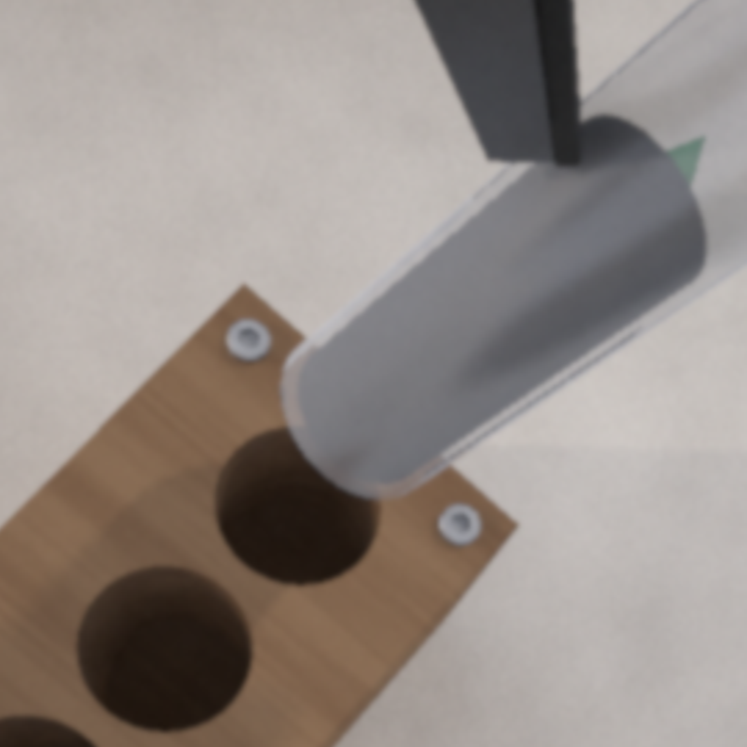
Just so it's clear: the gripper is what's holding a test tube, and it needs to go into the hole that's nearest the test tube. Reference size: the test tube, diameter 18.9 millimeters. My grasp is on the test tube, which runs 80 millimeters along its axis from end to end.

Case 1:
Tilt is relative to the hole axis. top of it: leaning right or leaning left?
right
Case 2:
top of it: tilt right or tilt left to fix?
left
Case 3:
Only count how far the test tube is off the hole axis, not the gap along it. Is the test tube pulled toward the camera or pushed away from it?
pushed
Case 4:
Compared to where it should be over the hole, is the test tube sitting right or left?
right
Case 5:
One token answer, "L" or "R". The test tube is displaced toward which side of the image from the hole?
R
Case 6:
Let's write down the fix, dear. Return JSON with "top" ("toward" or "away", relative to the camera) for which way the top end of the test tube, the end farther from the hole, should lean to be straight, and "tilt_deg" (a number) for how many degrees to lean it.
{"top": "toward", "tilt_deg": 18}
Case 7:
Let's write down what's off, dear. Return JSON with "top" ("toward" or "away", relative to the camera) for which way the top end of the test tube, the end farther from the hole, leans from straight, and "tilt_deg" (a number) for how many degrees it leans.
{"top": "away", "tilt_deg": 18}
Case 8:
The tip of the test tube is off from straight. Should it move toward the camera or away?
away
